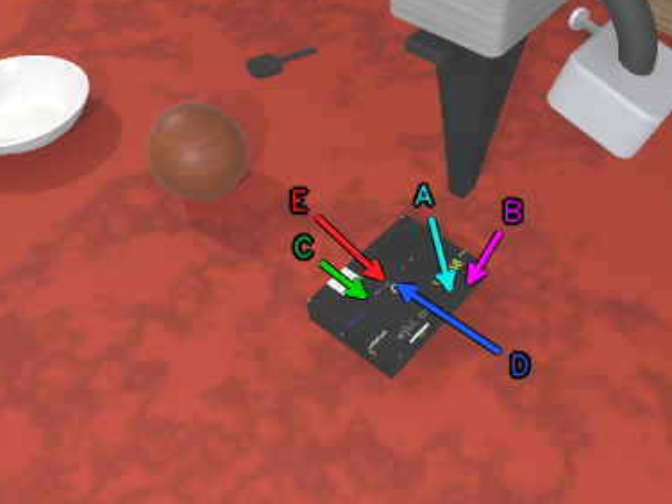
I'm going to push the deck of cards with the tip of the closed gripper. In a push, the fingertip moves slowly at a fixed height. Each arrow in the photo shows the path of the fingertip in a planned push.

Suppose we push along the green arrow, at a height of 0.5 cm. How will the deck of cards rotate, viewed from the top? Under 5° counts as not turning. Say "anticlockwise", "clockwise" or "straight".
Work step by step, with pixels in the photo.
The push goes from [322, 263] to [363, 295].
In the photo, it goes mostly right.
The center of mass is at [398, 290].
The push's line passes below the center of mass.
Pushing right, below the center of mass, turns it counterclockwise.
Answer: anticlockwise
